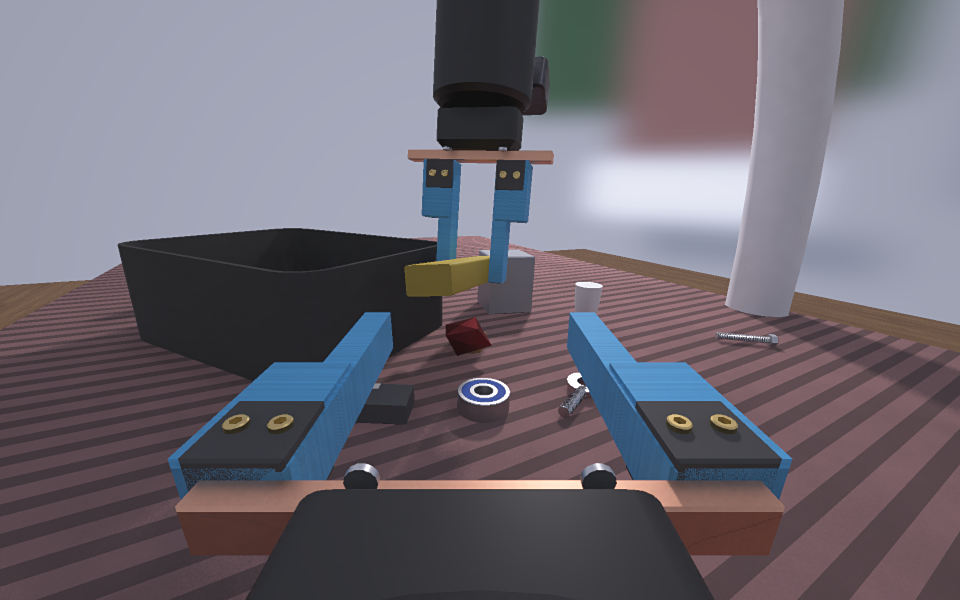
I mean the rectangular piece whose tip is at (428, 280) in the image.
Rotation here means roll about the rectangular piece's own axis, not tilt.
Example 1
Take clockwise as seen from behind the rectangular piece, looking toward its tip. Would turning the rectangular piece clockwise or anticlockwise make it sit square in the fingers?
anticlockwise
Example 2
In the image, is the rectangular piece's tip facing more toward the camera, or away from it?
toward
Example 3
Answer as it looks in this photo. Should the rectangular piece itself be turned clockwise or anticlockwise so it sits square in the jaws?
clockwise
